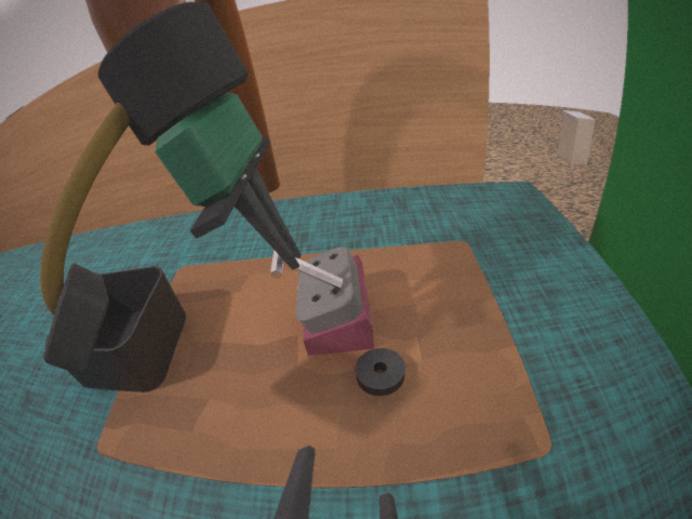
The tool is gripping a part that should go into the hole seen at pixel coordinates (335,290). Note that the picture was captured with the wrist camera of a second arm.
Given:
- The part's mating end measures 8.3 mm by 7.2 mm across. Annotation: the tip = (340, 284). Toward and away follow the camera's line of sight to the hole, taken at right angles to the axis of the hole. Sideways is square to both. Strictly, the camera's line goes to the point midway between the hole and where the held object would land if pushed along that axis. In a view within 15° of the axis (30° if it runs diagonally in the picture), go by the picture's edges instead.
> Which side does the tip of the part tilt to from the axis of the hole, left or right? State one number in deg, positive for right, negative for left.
29
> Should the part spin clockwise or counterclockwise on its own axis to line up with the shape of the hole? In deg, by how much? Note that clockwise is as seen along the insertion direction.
Unclear from this view: somewhere between 24° clockwise and 14° counterclockwise. I'd look again from closer, or from another side.
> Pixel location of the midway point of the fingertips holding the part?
(297, 262)
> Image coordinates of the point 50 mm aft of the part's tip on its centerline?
(282, 257)
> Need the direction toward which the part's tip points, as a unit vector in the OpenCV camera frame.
[0.81, 0.40, 0.43]
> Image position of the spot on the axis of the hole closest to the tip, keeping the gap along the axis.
(333, 287)
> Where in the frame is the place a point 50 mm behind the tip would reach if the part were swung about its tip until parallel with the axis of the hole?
(309, 234)
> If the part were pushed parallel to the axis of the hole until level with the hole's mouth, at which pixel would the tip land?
(342, 286)
